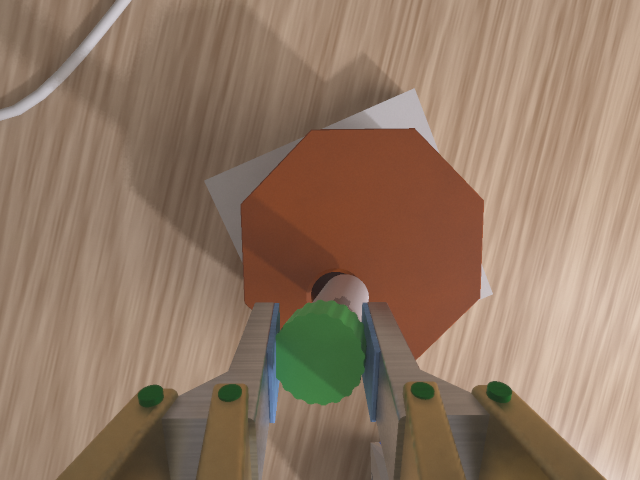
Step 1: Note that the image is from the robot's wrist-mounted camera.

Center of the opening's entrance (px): (335, 296)
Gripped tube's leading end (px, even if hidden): (345, 296)
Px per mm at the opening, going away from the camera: 2.2
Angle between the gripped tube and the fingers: 17.6°
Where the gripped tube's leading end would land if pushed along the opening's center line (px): (344, 293)
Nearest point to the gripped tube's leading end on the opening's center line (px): (336, 300)

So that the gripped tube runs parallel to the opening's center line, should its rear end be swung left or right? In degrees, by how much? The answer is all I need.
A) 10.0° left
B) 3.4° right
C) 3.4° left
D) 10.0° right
D

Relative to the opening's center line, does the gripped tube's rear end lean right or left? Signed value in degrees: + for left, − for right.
+10.0

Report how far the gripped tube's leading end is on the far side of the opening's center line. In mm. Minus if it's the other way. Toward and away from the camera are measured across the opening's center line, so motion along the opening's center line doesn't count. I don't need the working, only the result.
-0.4

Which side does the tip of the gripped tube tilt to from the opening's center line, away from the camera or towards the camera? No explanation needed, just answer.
Away

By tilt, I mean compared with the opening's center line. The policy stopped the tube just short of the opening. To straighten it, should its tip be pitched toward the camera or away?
Its tip should be pitched toward the camera.

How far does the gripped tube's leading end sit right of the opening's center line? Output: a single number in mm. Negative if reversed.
+4.2
